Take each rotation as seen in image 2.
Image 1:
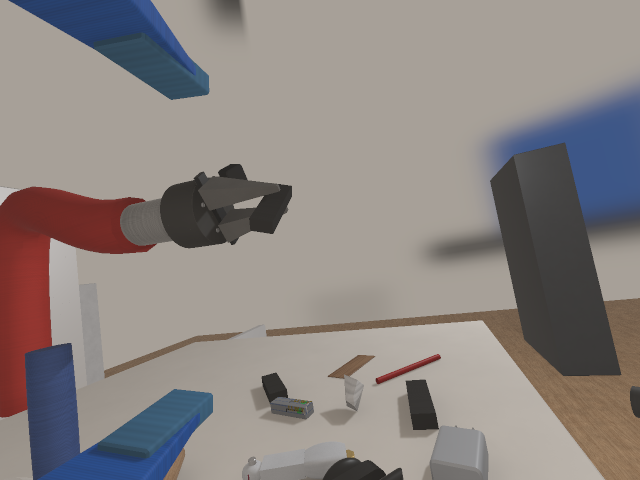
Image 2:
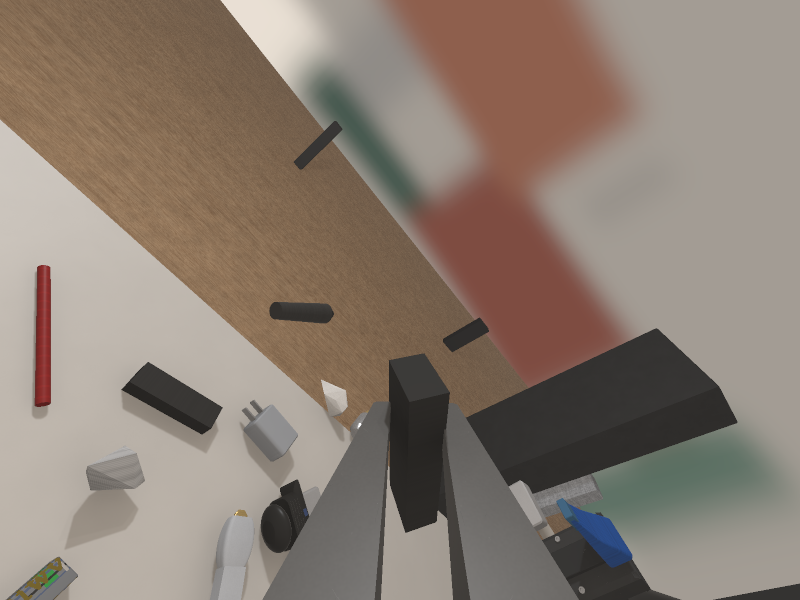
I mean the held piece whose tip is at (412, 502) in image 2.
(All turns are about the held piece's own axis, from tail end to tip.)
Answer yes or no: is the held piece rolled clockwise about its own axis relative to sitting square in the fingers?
No

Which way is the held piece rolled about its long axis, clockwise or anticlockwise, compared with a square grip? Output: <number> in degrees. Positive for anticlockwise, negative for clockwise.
20
